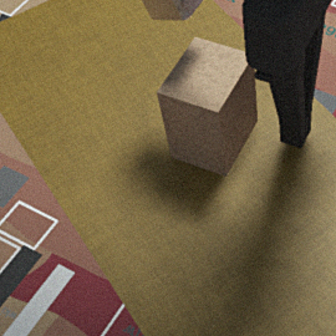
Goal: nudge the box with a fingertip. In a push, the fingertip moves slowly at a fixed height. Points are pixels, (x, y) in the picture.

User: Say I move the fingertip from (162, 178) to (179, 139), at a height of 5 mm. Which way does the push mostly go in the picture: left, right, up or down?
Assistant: up

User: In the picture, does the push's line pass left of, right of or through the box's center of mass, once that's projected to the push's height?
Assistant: Left of it

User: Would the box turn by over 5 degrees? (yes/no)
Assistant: yes
